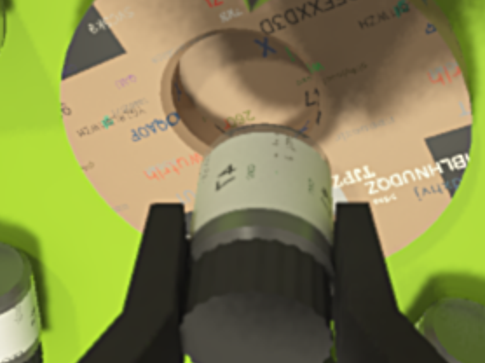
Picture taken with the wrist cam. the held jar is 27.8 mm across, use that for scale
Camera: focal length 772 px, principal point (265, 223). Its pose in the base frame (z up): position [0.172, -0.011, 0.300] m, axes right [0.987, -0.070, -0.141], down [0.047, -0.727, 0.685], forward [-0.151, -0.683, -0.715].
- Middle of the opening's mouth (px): (243, 104)
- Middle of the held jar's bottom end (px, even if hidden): (266, 170)
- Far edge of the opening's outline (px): (230, 160)
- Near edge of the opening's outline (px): (257, 39)
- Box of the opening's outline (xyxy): [169, 36, 318, 163]
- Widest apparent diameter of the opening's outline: 152 px
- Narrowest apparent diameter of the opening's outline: 123 px
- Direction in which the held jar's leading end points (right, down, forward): [0.04, -0.69, 0.72]
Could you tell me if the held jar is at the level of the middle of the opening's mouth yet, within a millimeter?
No
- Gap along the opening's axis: 14.7 mm
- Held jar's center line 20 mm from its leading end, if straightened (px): (251, 236)
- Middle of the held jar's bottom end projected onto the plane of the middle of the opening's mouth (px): (275, 128)
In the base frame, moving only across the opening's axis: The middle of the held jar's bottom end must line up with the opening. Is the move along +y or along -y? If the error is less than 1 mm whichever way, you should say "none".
+y
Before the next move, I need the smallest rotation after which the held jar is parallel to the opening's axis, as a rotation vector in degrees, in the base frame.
[-1, -6, 0]
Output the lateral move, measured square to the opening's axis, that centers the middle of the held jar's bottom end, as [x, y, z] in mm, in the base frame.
[-6.8, 6.4, 0.0]
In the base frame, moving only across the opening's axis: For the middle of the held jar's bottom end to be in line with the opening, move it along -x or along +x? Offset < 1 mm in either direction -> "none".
-x
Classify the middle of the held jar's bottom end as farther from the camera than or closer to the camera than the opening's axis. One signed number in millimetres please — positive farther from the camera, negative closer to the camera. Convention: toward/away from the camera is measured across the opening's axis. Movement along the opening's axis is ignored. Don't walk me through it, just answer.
4.3
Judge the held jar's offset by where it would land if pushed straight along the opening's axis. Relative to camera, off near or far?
Far
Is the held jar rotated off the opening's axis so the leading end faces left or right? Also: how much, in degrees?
6 degrees left
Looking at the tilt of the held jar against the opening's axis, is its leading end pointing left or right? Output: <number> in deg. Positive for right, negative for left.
-6
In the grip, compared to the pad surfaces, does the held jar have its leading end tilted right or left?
Right
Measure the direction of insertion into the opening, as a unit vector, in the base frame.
[0.00, 0.00, -1.00]
